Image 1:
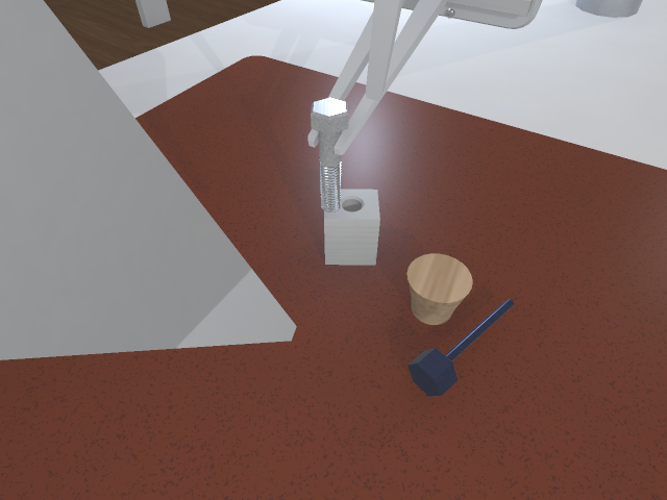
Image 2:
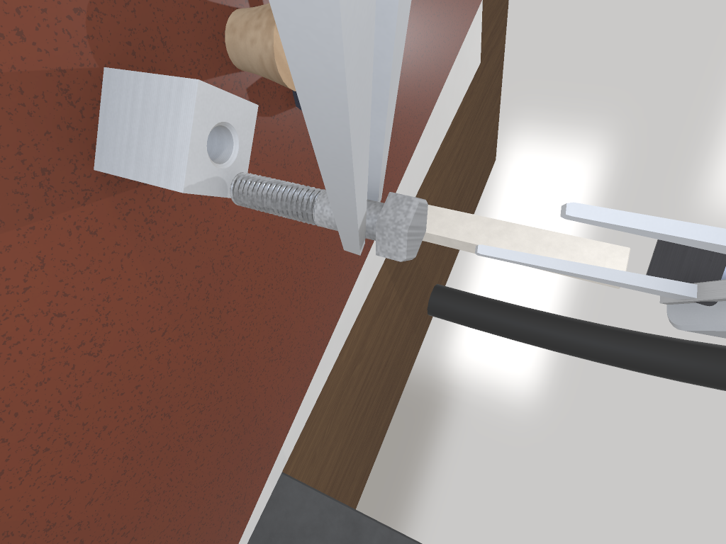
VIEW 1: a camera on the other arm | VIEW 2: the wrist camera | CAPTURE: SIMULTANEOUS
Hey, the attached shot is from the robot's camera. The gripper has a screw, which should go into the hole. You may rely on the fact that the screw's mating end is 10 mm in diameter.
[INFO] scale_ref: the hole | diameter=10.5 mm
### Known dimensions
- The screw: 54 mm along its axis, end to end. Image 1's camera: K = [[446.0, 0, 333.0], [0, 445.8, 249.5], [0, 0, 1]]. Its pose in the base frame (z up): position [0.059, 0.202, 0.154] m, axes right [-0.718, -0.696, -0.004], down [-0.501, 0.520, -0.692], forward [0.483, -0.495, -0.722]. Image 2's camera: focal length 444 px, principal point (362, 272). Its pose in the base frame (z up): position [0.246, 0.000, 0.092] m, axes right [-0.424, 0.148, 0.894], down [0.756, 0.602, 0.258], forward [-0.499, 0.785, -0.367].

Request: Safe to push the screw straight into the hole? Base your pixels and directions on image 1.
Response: Not yet. Move the screw 10.7 mm right and 6.1 mm away from the camera. Then guide it straight in.
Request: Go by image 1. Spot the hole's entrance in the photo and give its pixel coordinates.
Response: (351, 203)
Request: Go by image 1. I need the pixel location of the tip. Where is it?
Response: (330, 206)
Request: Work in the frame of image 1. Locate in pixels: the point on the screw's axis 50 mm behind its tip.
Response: (329, 116)
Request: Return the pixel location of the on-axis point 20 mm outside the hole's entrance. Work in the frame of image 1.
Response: (353, 172)
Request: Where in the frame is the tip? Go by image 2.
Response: (240, 188)
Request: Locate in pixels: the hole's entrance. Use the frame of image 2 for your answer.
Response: (223, 145)
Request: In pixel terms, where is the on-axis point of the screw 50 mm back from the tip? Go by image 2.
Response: (400, 227)
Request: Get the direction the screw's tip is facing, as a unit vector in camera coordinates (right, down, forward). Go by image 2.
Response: [-0.89, -0.26, 0.37]
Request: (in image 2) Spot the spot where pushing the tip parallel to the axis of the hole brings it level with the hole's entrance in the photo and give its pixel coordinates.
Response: (232, 186)
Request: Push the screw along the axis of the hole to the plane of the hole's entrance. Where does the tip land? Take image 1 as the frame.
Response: (330, 211)
